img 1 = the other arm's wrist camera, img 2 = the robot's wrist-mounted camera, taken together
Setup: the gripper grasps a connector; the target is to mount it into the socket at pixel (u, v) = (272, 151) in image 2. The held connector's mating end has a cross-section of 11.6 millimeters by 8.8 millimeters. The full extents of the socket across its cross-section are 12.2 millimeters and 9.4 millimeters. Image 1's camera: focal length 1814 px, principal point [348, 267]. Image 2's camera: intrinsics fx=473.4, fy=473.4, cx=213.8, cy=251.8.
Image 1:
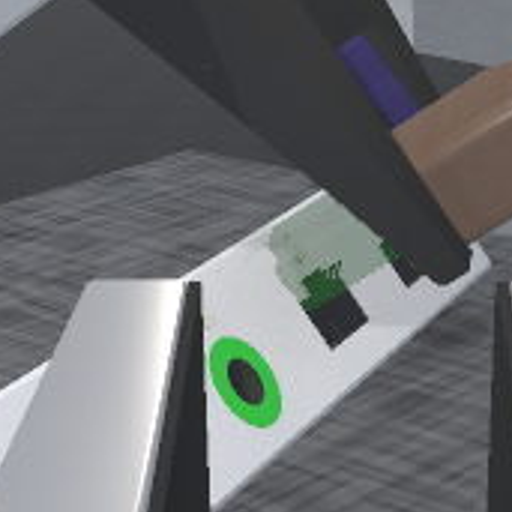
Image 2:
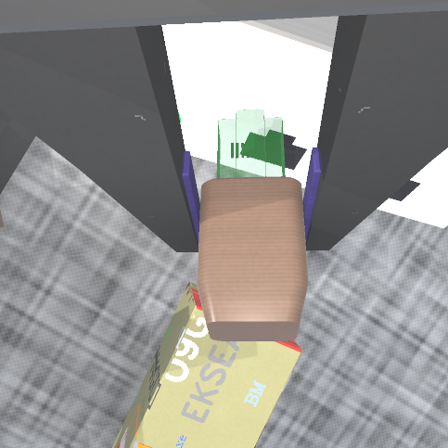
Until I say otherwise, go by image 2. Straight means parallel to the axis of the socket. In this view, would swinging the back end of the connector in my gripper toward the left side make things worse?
No
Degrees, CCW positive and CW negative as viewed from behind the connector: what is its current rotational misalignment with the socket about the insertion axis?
18°
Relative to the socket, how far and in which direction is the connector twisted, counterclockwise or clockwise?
It's twisted 18° counterclockwise.
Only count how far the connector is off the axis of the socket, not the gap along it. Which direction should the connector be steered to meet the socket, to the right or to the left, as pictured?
It should be steered to the right.
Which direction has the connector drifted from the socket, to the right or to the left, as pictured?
It has drifted to the left.
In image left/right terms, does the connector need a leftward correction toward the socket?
No
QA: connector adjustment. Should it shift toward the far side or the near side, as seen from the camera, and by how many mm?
Far side, 8.6 mm
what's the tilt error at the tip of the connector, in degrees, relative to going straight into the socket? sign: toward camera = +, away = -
+3°
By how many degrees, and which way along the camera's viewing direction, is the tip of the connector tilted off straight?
3° toward the camera
